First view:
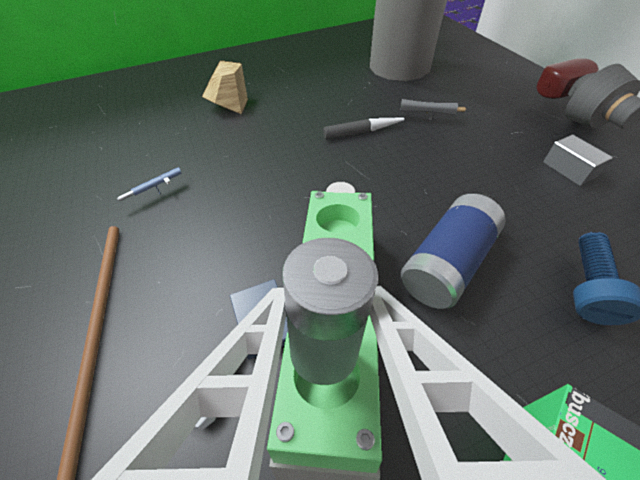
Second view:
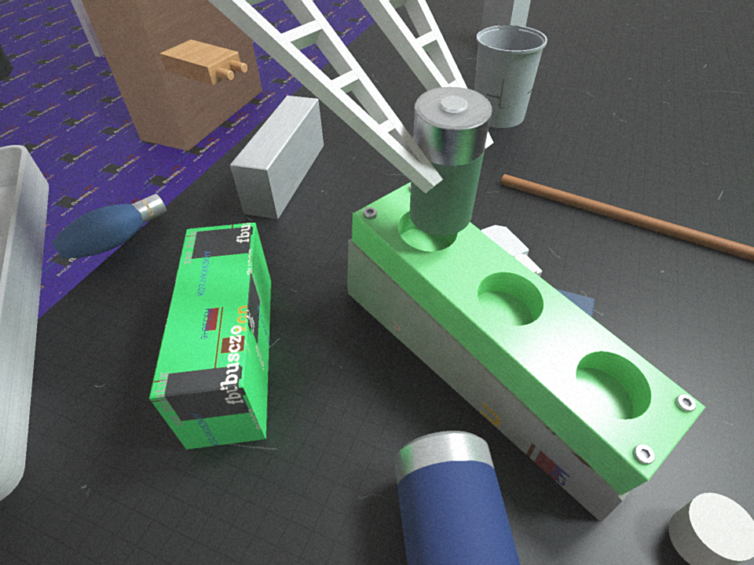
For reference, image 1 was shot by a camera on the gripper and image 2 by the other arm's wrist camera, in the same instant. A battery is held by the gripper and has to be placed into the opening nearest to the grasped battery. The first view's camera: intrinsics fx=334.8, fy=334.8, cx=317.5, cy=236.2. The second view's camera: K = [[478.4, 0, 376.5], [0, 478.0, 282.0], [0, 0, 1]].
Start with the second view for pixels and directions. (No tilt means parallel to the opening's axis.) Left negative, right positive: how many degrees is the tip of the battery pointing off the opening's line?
4°
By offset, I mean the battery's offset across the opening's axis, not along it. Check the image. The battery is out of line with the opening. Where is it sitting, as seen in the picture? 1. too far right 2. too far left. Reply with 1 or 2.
1
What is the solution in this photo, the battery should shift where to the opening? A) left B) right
A
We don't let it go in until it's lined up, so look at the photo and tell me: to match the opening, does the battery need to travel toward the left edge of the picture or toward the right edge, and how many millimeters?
Toward the left edge, 3.8 mm
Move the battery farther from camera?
Yes
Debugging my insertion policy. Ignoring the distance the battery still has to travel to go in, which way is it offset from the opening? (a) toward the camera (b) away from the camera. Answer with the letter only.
a
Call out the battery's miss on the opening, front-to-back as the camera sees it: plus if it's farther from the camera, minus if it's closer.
-1.3 mm
